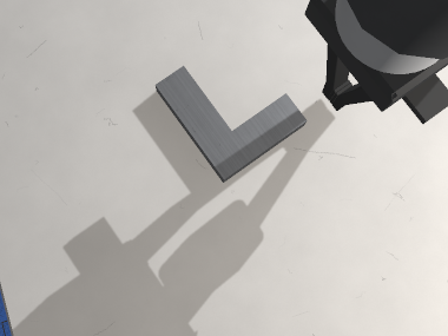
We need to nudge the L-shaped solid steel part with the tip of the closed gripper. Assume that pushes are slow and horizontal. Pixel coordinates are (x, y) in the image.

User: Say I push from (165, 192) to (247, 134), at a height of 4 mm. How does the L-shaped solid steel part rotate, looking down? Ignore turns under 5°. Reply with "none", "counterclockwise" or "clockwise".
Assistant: counterclockwise

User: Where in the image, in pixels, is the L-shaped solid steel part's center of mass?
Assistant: (227, 125)
